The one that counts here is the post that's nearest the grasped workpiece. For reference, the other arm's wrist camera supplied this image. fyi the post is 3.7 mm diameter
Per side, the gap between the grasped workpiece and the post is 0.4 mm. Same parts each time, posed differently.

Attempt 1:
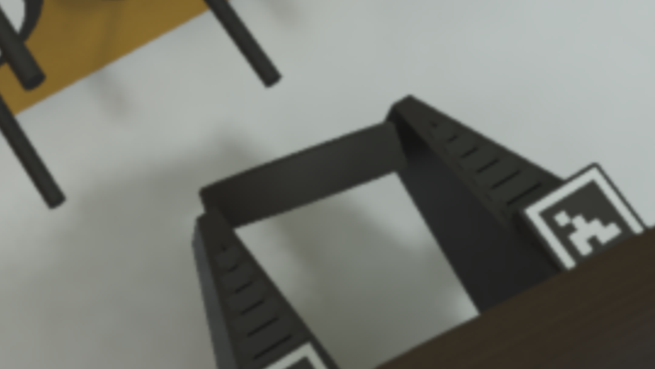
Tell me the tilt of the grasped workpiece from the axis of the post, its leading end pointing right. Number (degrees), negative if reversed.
16
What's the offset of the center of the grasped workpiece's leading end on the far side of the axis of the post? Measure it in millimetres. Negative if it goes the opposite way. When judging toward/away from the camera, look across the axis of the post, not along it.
2.8
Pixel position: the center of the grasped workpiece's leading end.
[293, 154]
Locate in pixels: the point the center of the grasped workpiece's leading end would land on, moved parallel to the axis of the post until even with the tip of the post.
[255, 101]

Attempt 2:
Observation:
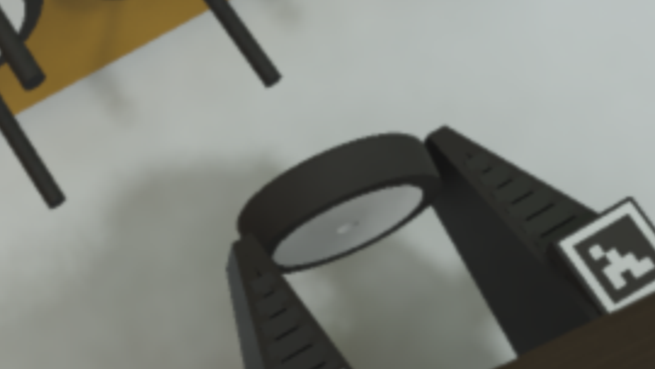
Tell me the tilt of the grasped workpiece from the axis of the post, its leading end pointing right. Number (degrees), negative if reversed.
10
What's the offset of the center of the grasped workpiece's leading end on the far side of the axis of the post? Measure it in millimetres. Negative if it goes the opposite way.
8.3
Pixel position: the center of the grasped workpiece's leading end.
[327, 185]
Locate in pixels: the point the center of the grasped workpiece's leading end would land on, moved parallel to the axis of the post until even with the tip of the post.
[269, 102]

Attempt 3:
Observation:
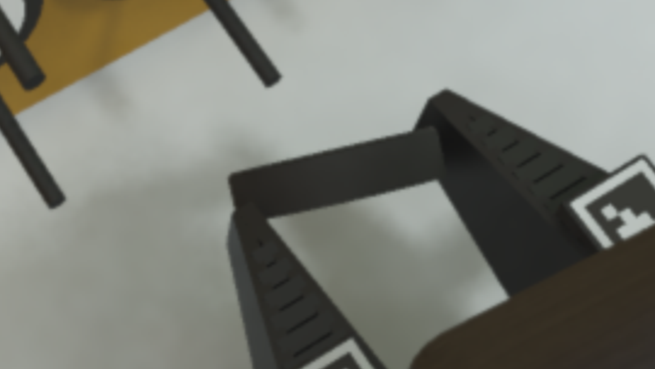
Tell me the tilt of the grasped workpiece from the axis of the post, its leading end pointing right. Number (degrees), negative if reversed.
23
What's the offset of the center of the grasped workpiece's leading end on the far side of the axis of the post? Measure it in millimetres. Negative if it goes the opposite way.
-2.6
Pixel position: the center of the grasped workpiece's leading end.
[329, 150]
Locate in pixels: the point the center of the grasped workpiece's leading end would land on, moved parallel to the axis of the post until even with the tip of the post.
[275, 74]

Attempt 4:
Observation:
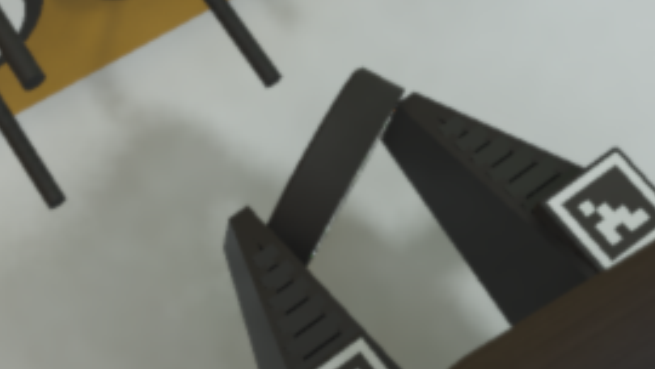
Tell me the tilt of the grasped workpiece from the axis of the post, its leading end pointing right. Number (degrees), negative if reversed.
-26
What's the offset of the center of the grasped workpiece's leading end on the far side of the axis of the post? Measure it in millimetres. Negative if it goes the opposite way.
-4.8
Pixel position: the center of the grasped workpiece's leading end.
[306, 160]
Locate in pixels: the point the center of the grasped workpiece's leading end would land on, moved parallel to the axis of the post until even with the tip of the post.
[253, 85]
